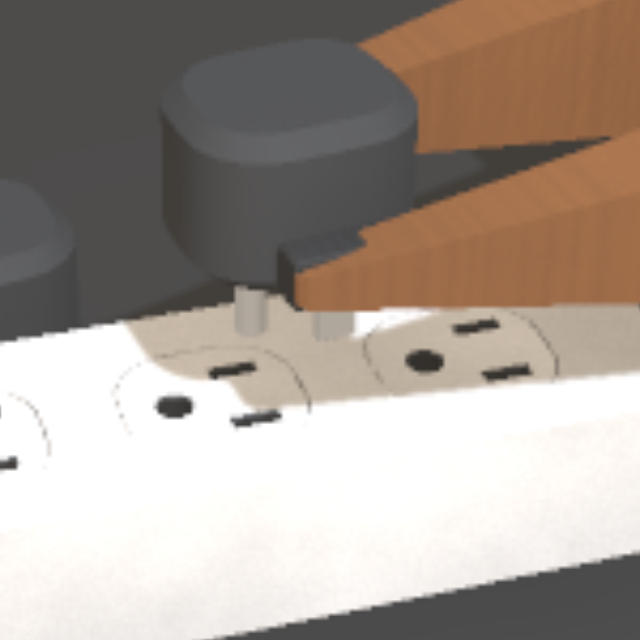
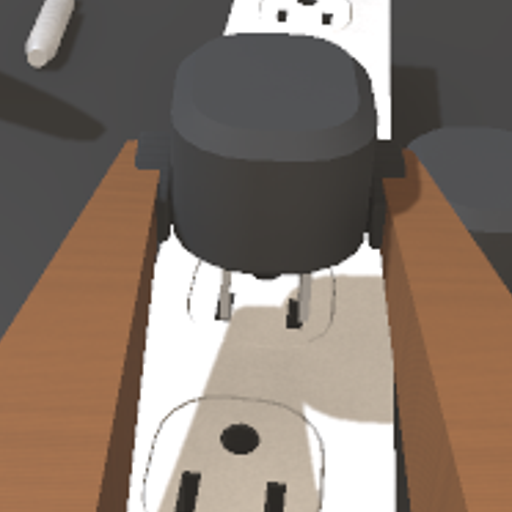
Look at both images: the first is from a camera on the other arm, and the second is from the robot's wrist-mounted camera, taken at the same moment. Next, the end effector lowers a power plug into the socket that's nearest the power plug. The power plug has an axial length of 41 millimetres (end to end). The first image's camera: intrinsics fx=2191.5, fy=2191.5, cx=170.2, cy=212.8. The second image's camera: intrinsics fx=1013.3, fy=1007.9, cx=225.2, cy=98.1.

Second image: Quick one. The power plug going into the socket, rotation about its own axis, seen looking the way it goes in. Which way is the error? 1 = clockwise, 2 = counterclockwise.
2
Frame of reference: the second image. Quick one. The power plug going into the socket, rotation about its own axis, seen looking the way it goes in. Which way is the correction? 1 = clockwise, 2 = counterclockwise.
1
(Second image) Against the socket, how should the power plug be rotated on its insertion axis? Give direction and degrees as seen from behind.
Clockwise 6°
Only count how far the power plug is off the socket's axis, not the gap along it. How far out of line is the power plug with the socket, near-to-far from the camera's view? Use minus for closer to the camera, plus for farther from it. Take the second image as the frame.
-12.1 mm
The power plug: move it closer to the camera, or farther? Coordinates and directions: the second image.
Farther
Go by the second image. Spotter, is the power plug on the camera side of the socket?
Yes
